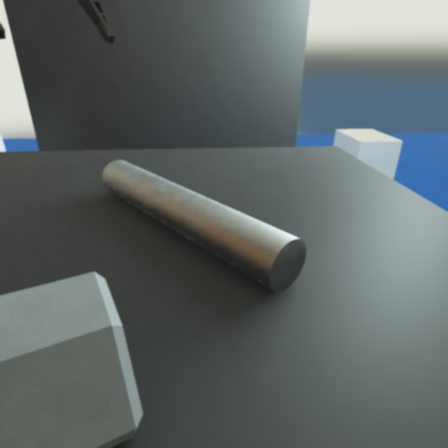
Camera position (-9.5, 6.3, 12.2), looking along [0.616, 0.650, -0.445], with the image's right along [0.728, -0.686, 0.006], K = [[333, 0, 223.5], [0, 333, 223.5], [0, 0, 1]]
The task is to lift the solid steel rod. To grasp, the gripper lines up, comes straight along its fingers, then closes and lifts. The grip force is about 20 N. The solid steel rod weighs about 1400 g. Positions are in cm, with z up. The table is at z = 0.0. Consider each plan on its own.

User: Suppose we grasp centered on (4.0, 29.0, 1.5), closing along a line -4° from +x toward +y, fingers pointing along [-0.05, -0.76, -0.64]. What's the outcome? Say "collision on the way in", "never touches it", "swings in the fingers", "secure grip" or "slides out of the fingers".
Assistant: swings in the fingers

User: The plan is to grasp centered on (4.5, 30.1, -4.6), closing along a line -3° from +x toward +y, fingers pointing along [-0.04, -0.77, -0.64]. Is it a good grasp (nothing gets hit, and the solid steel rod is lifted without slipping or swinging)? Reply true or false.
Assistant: false

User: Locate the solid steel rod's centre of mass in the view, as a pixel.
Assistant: (180, 209)
